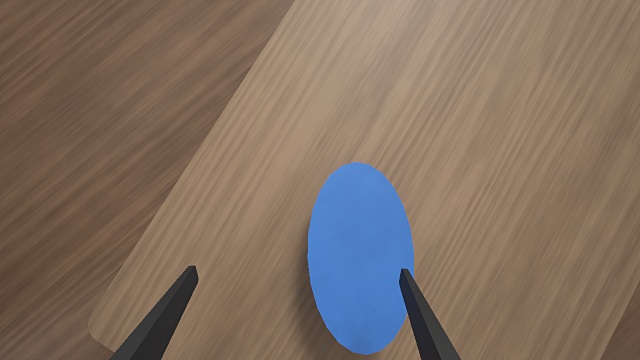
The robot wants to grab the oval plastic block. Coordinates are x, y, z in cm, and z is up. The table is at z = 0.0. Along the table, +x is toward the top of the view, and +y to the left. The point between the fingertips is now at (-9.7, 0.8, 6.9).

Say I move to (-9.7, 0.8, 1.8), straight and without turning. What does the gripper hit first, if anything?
The oval plastic block

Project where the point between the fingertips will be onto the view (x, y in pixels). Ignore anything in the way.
(304, 253)

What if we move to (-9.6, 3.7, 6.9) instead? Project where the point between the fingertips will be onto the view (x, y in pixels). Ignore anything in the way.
(240, 270)

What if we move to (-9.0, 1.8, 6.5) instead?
(280, 256)

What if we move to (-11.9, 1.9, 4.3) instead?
(283, 298)

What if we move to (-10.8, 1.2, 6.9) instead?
(290, 296)
